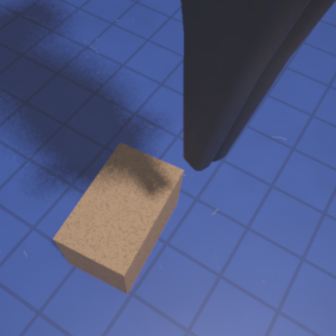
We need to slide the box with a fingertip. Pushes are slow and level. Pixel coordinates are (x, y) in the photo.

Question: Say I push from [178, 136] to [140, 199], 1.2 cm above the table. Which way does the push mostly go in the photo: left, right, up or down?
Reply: down

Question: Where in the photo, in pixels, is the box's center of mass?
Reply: [124, 219]

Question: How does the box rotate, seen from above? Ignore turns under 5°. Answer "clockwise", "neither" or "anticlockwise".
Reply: neither
